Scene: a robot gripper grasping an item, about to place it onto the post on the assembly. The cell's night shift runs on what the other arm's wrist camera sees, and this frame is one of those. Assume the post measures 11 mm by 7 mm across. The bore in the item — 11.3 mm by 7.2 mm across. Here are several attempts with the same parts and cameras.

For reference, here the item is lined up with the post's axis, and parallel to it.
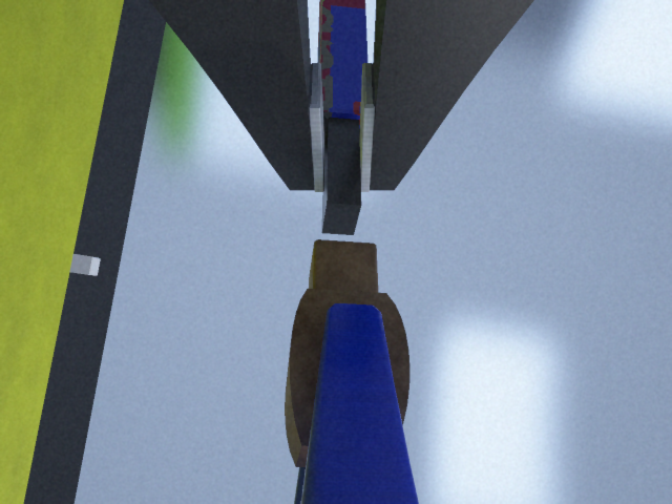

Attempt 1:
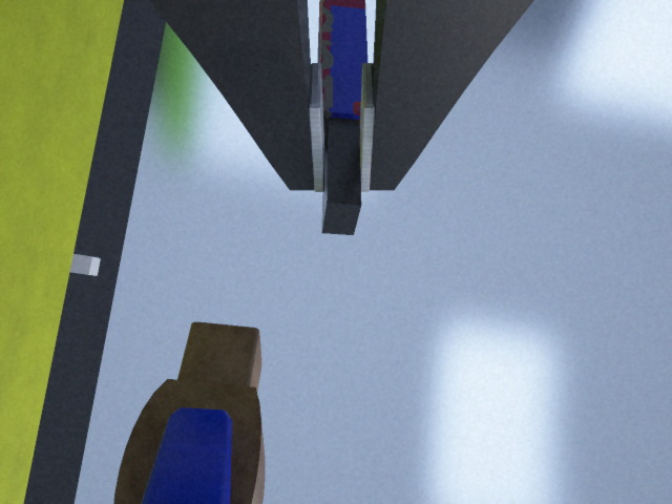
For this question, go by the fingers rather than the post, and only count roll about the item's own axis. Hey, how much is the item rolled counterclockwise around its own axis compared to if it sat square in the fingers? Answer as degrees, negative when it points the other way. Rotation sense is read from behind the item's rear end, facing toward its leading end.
0
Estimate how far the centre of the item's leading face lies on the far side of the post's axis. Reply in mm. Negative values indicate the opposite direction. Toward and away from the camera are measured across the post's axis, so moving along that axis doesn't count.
3.2
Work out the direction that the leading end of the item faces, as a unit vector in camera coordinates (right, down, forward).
[0.07, -0.81, 0.58]

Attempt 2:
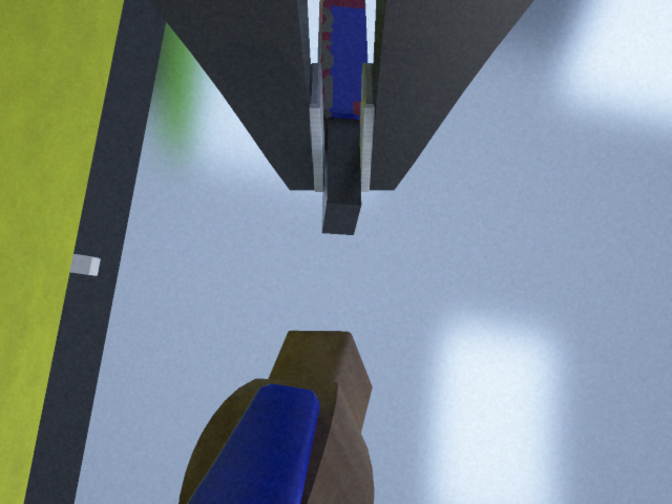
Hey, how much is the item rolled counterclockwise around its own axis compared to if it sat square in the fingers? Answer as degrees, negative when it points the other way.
10
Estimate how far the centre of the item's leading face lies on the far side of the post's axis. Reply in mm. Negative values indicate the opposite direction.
-1.2
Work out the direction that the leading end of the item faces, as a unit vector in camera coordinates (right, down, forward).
[0.26, -0.65, 0.71]

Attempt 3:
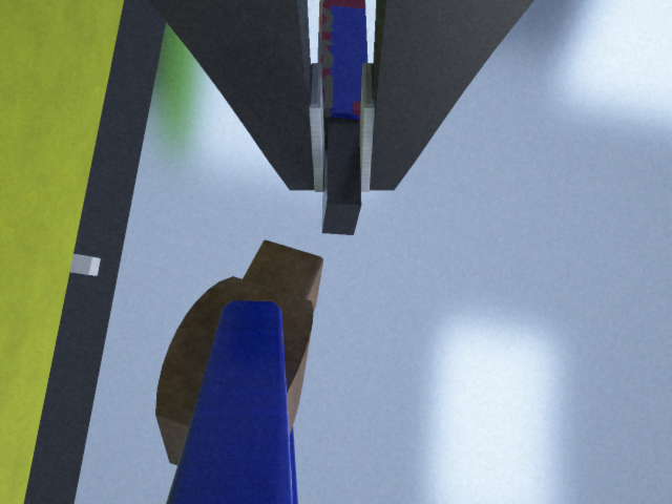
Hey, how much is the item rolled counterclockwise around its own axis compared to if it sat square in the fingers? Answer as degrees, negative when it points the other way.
-2
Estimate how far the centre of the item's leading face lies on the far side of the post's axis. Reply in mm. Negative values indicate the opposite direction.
-0.8
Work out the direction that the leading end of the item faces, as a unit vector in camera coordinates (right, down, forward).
[0.28, -0.69, 0.67]

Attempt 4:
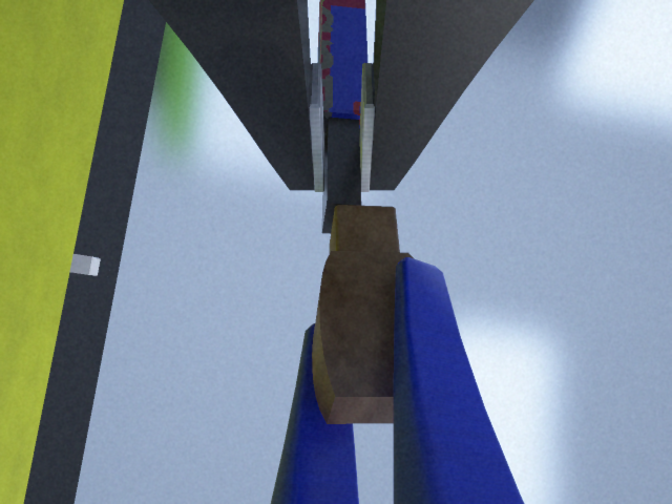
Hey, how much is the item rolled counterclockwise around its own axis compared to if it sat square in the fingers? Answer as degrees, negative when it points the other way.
26
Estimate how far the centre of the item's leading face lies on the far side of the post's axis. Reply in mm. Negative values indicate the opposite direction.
-1.2
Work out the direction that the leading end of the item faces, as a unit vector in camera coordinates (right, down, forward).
[-0.03, -0.86, 0.51]

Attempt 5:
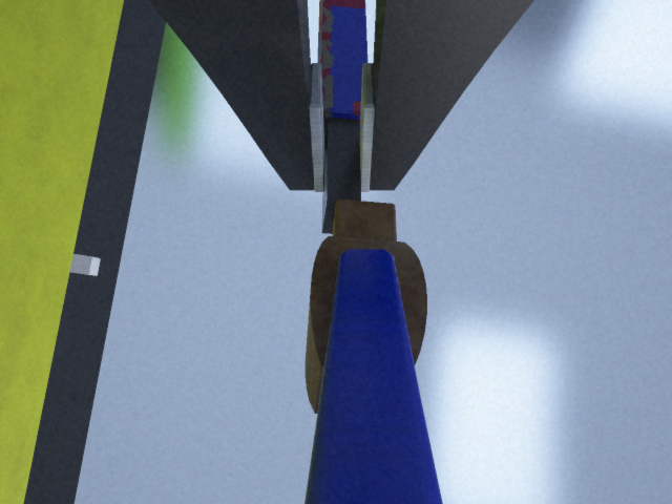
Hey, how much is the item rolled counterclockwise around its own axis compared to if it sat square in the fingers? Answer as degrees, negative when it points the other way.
-5
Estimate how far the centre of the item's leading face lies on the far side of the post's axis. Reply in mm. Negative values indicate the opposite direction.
0.5
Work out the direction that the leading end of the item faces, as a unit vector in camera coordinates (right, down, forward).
[0.04, -0.77, 0.64]

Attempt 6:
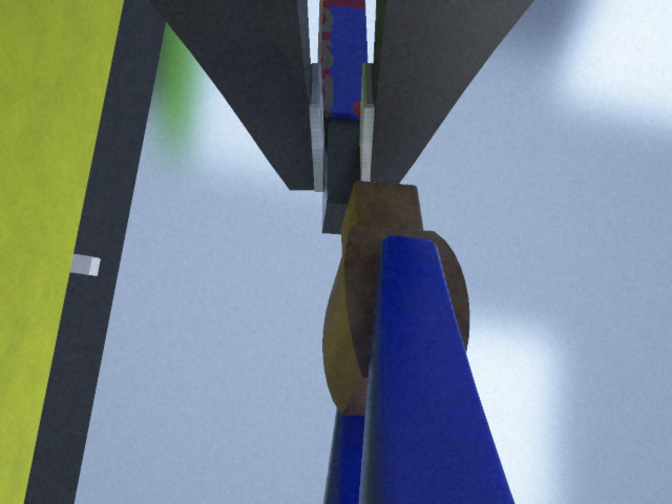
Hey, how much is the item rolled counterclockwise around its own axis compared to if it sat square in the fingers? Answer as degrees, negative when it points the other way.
0
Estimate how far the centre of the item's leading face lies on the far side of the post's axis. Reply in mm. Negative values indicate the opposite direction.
-8.0
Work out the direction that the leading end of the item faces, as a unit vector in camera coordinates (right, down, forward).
[-0.03, -0.84, 0.55]

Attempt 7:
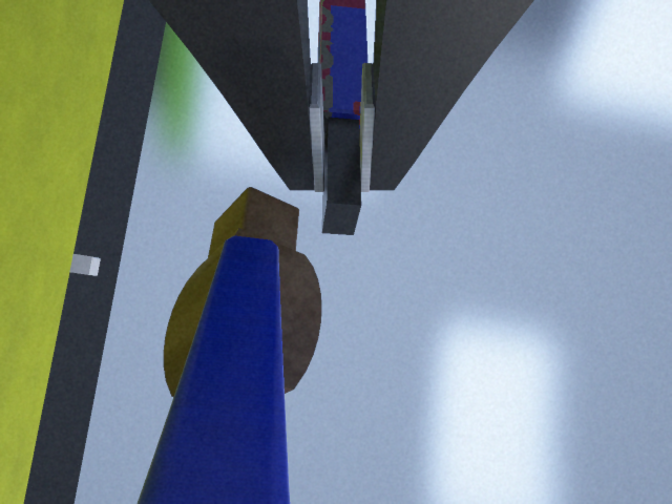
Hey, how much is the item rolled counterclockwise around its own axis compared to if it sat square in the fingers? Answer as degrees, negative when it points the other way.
-26
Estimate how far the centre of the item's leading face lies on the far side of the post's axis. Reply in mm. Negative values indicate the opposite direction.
-0.4
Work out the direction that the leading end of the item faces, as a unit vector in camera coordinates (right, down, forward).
[0.03, -0.84, 0.54]
